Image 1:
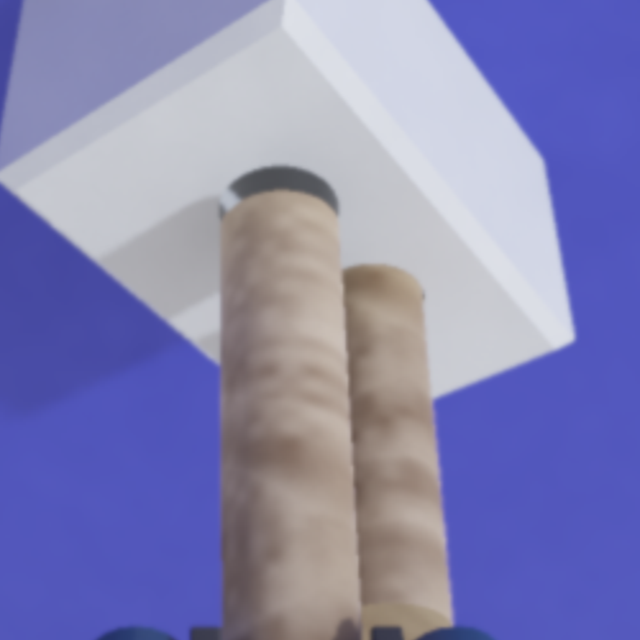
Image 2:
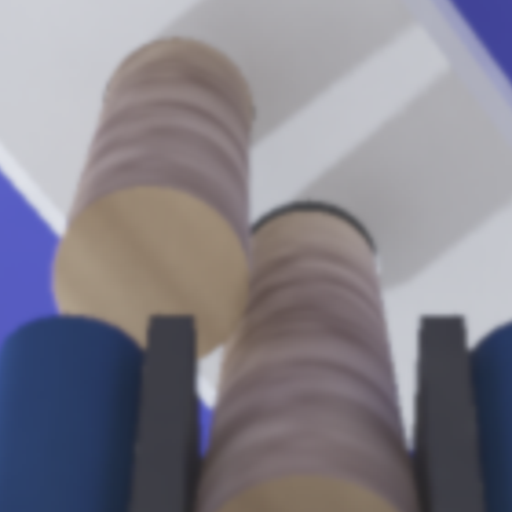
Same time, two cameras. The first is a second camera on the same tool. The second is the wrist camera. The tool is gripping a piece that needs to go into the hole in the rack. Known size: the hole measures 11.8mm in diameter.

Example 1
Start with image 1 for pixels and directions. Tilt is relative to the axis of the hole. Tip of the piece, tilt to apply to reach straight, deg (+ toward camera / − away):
-7°
